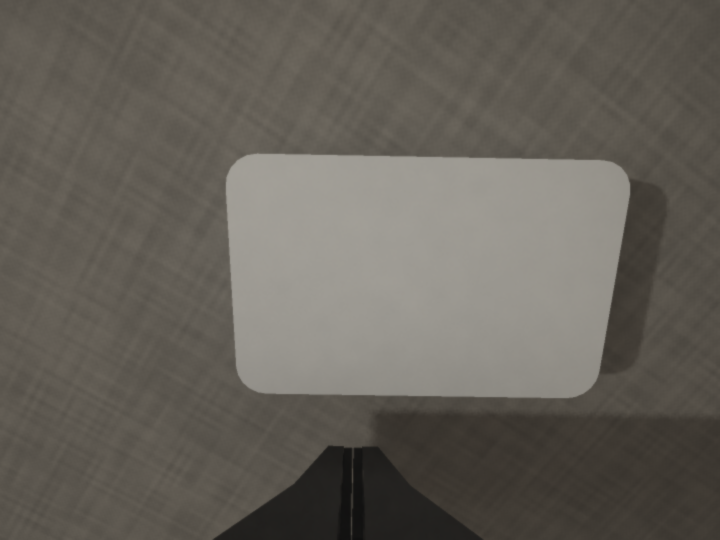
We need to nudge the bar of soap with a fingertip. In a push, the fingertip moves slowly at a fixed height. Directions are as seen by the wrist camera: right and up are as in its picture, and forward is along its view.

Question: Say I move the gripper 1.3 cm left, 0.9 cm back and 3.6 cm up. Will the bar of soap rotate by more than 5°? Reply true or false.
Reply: true

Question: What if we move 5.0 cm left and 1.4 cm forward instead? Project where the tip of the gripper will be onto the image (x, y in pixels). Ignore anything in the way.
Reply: (178, 445)

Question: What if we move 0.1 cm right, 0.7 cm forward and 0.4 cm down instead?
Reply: (357, 469)
